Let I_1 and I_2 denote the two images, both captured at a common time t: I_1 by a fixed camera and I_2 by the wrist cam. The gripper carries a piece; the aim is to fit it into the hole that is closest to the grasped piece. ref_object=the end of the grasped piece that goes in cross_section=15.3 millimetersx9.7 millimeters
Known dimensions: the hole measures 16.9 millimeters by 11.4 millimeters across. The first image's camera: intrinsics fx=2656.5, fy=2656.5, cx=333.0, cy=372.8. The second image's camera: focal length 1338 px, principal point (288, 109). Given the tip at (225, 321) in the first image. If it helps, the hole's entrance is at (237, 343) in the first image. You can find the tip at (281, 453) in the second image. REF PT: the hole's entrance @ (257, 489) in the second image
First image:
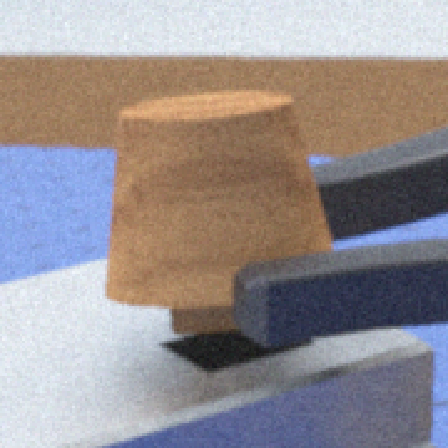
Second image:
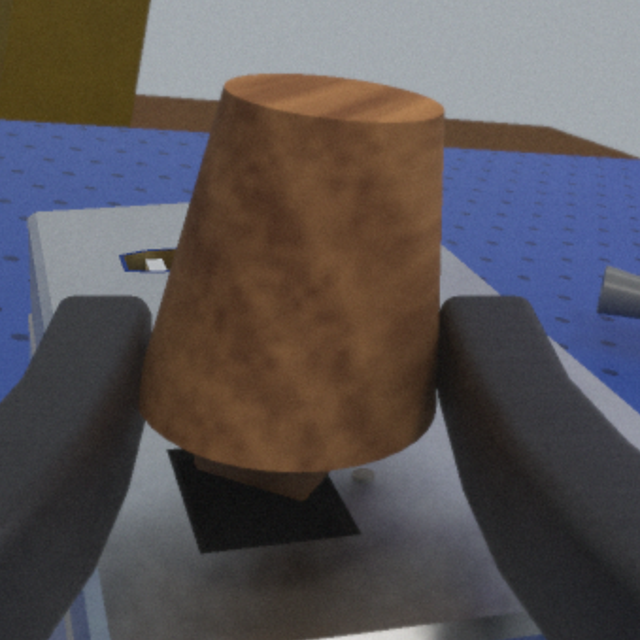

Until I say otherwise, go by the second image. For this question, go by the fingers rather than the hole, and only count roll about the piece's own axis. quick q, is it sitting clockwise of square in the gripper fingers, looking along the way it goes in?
yes
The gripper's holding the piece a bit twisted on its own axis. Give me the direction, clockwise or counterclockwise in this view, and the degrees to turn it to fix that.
Counterclockwise, 20.3°
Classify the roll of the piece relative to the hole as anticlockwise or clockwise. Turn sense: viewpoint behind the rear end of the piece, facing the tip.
Clockwise
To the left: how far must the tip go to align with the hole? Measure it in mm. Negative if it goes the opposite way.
2.0
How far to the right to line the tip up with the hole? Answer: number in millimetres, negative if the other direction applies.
-2.0
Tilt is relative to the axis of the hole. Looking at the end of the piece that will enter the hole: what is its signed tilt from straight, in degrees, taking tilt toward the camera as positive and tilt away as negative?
1.8°
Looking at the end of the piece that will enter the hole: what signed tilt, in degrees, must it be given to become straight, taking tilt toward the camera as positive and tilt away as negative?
-1.8°
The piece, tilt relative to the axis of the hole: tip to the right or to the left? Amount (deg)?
Left, 8.4°
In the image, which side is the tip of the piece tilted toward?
Left
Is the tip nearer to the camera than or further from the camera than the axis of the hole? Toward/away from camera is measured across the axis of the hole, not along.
Further
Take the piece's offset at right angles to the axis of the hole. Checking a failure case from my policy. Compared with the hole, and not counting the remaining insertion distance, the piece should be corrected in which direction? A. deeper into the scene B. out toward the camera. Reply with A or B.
B
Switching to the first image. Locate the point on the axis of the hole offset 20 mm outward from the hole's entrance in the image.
(236, 211)
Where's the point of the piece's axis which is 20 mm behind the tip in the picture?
(212, 184)
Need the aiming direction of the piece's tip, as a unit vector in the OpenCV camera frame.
[0.08, 0.95, 0.29]
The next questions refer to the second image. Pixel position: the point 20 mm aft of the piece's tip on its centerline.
(316, 227)
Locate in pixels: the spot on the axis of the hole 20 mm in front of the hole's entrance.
(256, 263)
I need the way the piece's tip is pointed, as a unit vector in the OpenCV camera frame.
[-0.15, 0.98, 0.16]
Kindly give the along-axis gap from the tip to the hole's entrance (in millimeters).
2.8 mm
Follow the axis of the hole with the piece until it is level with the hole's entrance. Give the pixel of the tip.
(281, 484)
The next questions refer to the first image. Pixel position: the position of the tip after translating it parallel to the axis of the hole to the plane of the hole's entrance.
(226, 339)
